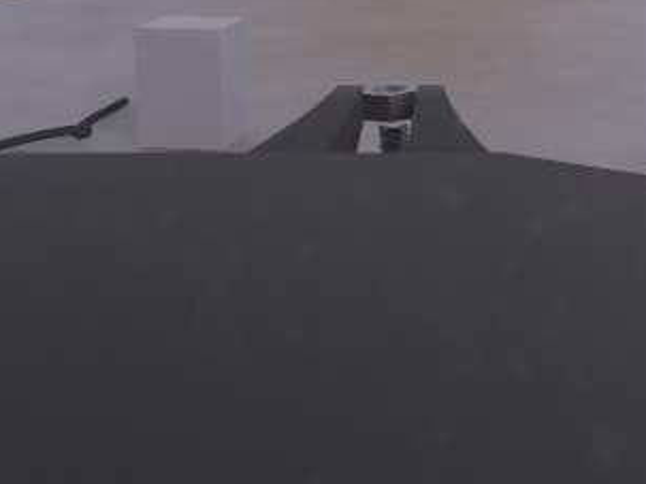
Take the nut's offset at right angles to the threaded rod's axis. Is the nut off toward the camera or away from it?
toward
